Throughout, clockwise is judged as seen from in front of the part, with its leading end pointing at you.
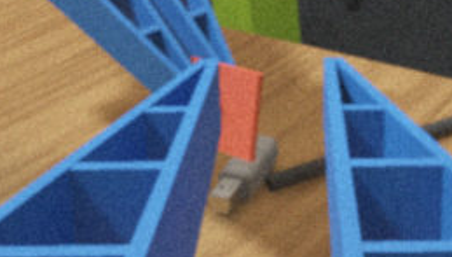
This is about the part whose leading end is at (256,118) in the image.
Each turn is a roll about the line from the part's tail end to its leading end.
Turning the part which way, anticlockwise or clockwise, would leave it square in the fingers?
anticlockwise
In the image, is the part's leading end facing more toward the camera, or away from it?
toward
